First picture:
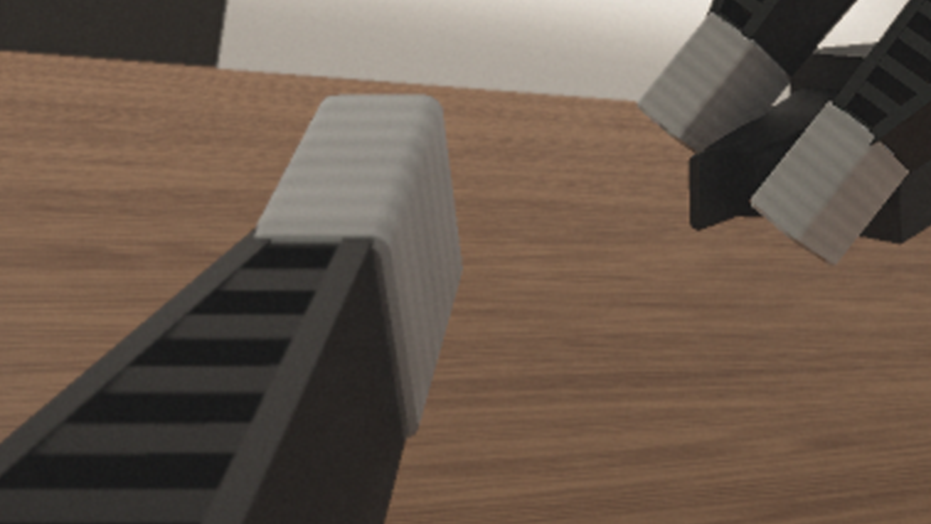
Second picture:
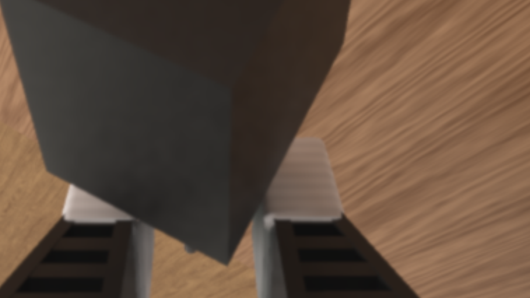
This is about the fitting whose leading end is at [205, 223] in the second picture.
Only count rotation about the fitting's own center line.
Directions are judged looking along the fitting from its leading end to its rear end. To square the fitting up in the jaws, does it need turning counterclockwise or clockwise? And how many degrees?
Clockwise, 29°
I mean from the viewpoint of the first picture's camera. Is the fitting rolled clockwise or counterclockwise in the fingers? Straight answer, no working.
Counterclockwise
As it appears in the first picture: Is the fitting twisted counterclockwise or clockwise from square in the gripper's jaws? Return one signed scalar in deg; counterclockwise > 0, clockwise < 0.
29
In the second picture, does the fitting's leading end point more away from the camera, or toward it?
Away
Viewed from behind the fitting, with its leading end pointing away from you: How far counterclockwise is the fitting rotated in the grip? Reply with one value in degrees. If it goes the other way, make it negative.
-29
